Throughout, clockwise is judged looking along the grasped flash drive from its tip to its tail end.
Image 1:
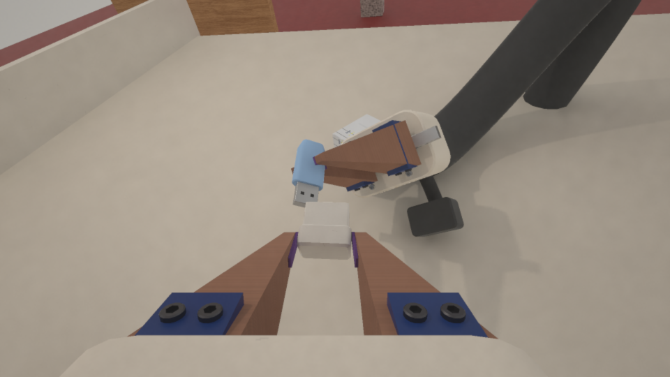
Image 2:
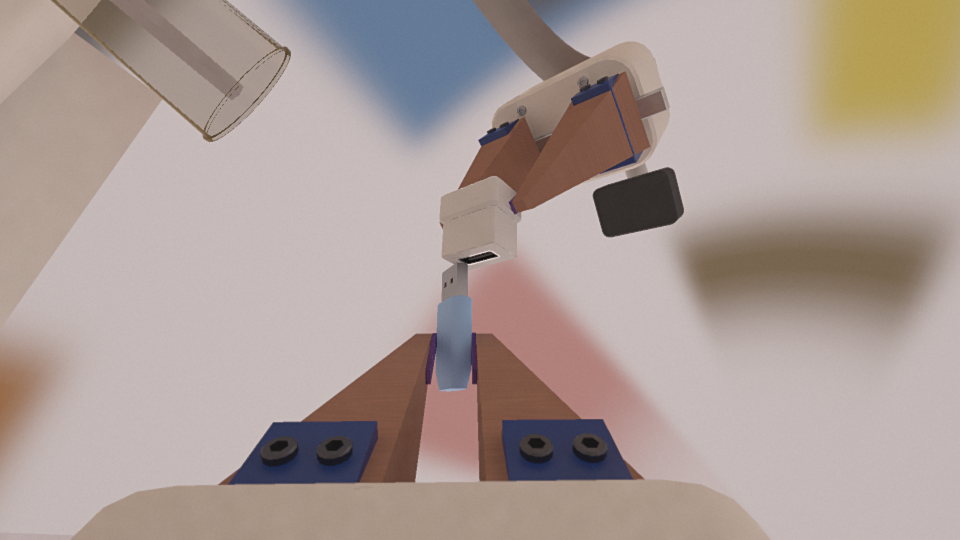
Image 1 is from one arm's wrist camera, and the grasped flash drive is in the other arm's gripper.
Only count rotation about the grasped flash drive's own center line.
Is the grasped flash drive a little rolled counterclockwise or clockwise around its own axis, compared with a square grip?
Counterclockwise
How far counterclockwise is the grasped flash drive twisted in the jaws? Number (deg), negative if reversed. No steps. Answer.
27
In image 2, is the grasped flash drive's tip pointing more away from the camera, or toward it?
Away
